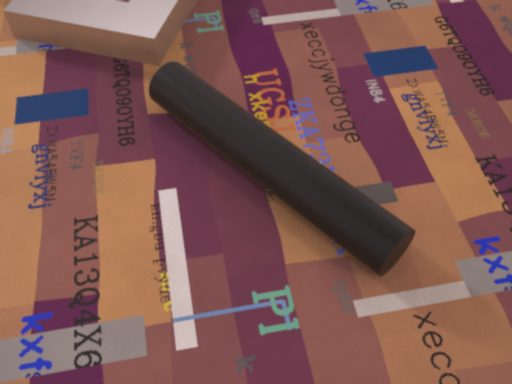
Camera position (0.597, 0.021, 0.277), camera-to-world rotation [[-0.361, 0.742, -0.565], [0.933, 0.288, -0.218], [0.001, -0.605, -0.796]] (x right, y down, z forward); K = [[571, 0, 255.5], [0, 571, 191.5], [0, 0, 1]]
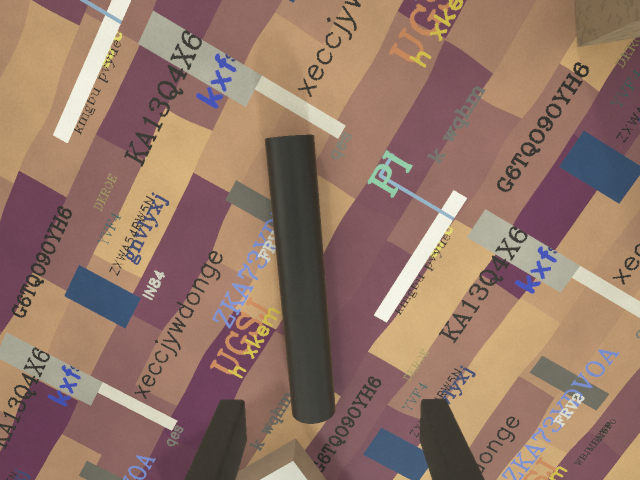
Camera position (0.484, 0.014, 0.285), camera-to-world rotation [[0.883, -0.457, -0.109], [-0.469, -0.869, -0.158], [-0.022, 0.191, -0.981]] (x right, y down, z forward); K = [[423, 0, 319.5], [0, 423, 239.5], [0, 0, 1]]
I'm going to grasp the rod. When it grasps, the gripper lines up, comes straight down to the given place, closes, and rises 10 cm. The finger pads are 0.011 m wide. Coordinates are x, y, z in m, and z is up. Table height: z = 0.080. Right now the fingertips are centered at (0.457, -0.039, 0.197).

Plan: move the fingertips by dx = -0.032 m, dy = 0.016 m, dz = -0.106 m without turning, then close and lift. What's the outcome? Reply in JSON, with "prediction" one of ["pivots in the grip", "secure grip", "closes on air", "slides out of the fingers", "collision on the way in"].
{"prediction": "collision on the way in"}

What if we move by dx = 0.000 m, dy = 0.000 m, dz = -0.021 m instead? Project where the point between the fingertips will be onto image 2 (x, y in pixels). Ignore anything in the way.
(332, 373)

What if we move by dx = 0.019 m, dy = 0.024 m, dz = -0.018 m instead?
(355, 271)
